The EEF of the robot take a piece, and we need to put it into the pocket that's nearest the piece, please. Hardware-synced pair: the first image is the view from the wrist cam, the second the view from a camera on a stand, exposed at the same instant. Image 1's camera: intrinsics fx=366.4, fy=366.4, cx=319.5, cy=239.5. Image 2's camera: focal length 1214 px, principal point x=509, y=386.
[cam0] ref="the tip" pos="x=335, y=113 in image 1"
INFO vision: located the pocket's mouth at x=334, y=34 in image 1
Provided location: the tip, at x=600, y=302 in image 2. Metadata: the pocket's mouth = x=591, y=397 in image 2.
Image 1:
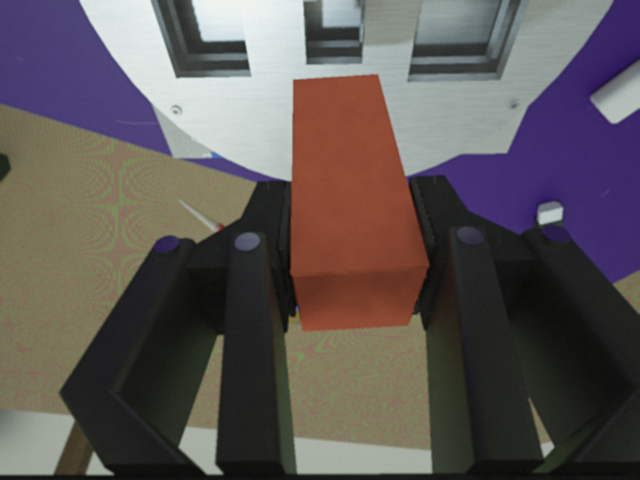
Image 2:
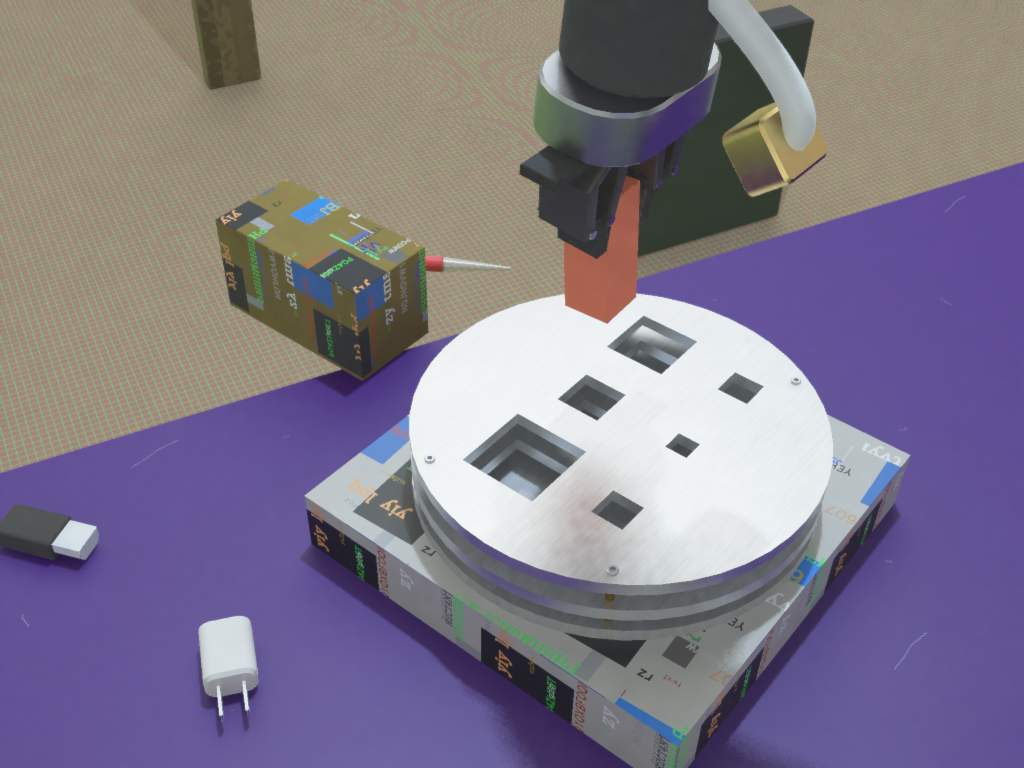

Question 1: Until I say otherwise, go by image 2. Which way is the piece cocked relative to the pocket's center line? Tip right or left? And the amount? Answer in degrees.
right, 3.2°
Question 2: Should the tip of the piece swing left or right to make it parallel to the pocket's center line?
left
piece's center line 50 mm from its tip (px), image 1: x=348, y=228
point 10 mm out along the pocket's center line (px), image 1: x=334, y=43
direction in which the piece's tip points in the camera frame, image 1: [-0.04, -0.79, 0.61]
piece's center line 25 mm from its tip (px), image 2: x=600, y=263
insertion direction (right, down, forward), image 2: [-0.01, 0.75, 0.67]
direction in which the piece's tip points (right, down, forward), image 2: [0.04, 0.74, 0.67]
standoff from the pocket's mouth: 66 mm
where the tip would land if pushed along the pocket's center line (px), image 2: x=593, y=396
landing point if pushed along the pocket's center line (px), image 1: x=332, y=33
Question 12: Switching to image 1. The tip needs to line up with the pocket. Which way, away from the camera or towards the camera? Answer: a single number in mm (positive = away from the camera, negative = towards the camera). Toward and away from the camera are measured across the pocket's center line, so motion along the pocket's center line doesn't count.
0
